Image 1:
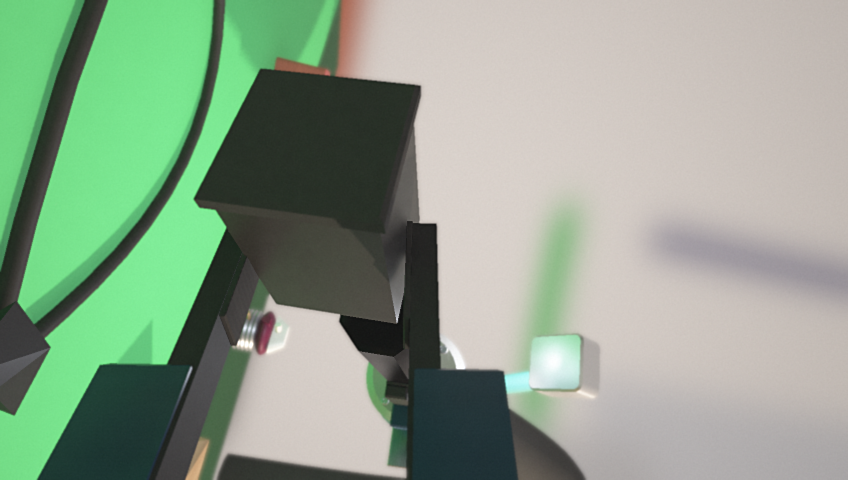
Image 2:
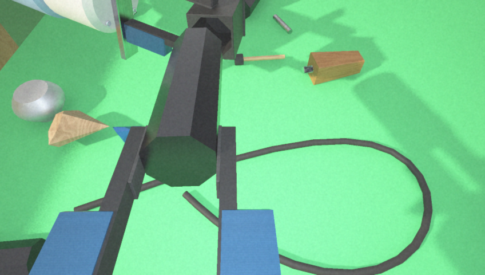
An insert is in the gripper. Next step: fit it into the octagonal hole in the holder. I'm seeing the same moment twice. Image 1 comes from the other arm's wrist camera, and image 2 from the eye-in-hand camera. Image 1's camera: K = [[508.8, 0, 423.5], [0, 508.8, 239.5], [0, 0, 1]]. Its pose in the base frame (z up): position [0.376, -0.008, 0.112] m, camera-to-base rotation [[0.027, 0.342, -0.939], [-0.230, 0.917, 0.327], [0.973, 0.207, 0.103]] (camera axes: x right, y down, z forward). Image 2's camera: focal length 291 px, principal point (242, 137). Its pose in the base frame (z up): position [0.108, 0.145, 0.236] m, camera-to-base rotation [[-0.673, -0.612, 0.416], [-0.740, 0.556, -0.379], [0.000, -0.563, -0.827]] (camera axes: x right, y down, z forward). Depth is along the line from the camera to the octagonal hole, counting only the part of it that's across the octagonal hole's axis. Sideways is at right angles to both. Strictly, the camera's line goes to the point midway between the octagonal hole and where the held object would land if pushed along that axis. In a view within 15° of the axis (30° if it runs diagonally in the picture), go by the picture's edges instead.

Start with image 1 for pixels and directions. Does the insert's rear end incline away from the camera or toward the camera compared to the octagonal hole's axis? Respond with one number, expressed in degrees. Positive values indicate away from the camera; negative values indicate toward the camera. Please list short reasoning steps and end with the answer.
Tip at (384, 310)
50 mm back along its center line: (399, 340)
If it were straight, that would be at (395, 361)
The difference has a component of 18.4 px away from the camera
At about 2.36 px/mm, that's 18.4 / 2.36 = 7.8 mm
Its rear end leans asin(7.8 / 50) = 9° that way, so its tip points toward the camera
Final answer: 9
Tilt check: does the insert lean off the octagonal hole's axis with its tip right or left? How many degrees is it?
4 degrees left
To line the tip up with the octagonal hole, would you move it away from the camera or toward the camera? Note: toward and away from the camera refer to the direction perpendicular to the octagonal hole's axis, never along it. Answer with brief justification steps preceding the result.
Image 1: tip at (384, 310), octagonal hole at (351, 260)
Image 2: tip at (199, 50), octagonal hole at (211, 38)
Let g be the gap along the axis, d the offset away from image 1's camera, and s the offset to the right in image 1
s ≈ 5.5 mm
In image 1 it looks 18.2 mm out along the axis: 0.51 g - 0.86 d + 0.03 s = 18.2
In image 2 it looks -2.9 mm across the axis (right is positive): 1.0 d - 0.08 s = -2.9
Solving: g = 31.2 mm, d = -2.5 mm
Final answer: Away
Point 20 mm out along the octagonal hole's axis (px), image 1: (361, 293)
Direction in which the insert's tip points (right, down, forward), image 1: [-0.05, -0.37, -0.93]
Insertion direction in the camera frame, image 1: [-0.02, -0.53, -0.85]
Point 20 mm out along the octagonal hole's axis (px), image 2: (204, 51)
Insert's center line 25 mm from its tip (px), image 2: (195, 71)
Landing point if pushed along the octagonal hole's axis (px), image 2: (210, 29)
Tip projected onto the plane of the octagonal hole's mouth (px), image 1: (373, 263)
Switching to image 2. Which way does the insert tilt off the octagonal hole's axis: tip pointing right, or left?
Left
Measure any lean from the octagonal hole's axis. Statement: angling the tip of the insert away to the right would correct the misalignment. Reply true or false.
true
